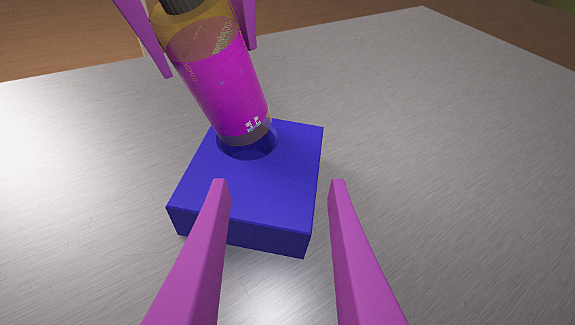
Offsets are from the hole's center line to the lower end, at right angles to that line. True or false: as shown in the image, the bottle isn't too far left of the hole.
False
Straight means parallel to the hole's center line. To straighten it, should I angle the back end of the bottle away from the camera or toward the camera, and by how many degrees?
Away from the camera, 6 degrees
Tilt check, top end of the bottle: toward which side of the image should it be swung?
Right
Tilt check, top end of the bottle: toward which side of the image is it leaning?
Left
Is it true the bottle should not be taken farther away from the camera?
Yes
